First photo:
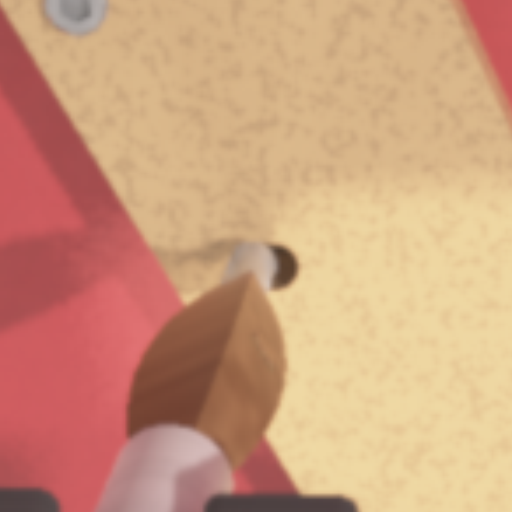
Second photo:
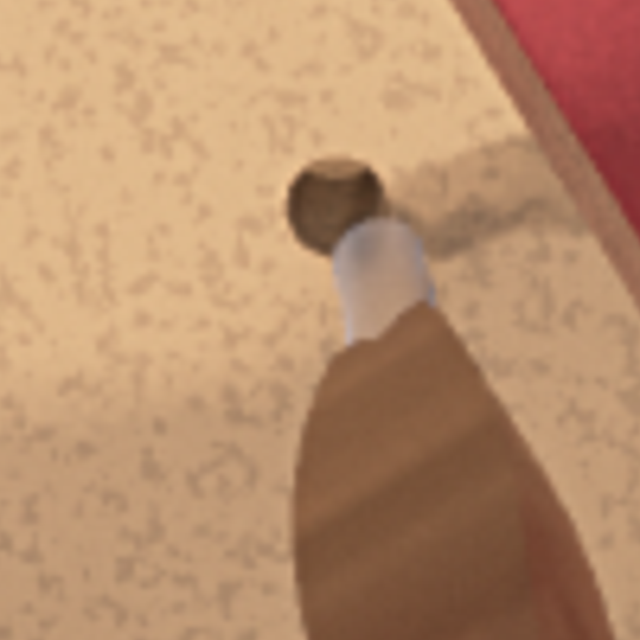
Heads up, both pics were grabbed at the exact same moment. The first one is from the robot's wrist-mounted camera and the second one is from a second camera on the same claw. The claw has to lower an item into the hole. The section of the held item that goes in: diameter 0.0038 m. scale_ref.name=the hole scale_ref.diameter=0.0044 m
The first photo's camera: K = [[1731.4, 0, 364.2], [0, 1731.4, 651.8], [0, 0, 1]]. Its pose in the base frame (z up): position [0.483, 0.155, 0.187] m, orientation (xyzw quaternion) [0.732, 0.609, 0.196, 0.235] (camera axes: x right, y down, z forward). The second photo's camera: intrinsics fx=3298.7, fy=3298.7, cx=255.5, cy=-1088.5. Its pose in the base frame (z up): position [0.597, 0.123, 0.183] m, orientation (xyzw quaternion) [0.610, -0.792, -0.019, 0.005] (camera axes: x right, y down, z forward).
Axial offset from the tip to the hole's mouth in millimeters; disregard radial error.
2.3 mm
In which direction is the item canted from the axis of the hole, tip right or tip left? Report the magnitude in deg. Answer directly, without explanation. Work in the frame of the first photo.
5° right
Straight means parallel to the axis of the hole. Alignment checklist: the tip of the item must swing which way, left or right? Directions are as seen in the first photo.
left
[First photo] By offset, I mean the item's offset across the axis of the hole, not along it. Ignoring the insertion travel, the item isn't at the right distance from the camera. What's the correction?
Move it farther from the camera.
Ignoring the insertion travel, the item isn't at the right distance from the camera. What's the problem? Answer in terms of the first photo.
It's too close to the camera.
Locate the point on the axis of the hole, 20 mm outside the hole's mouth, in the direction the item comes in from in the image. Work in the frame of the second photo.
(343, 448)
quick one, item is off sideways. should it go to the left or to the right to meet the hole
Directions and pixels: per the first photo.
to the right
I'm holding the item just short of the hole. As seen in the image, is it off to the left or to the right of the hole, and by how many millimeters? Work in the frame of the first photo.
To the left, 1.8 mm
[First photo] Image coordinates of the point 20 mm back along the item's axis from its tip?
(217, 359)
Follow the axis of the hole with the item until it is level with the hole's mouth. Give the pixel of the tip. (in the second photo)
(378, 237)
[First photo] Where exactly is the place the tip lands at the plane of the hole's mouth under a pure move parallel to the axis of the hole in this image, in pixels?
(254, 251)
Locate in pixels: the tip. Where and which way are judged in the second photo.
(379, 262)
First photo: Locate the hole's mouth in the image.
(273, 267)
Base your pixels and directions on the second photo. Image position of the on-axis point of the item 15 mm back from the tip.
(422, 460)
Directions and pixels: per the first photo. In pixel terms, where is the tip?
(253, 262)
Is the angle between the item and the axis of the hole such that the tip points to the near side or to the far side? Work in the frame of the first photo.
Far side
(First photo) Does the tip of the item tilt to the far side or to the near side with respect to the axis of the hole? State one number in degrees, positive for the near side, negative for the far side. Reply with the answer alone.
-2
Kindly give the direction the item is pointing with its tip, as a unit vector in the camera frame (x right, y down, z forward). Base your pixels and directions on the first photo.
[0.08, -0.55, 0.83]
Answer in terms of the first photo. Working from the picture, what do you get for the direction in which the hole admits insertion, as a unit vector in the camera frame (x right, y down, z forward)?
[0.00, -0.58, 0.81]
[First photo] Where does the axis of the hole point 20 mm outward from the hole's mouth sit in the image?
(262, 373)
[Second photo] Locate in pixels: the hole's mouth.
(337, 207)
